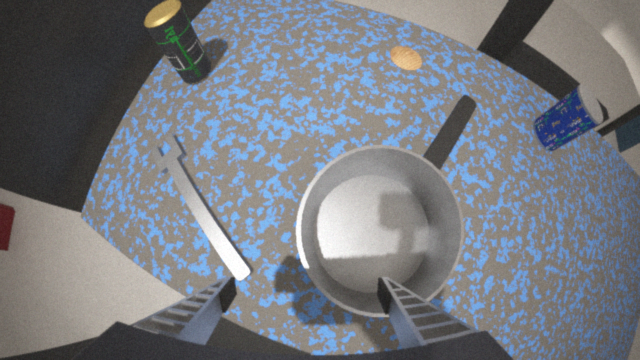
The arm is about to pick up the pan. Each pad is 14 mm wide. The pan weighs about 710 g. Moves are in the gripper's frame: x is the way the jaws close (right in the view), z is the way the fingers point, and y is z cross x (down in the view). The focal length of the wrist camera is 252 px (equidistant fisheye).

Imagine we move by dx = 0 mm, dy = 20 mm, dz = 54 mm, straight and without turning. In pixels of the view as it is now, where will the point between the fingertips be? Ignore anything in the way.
(309, 278)

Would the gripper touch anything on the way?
No.
